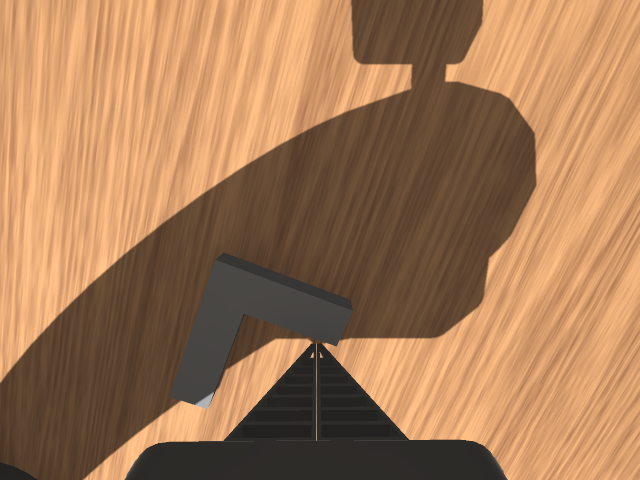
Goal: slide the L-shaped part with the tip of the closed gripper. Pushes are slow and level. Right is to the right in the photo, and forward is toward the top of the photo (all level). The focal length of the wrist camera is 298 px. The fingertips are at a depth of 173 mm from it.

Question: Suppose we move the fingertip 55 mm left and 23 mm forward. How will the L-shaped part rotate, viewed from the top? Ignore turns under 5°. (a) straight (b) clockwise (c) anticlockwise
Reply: a
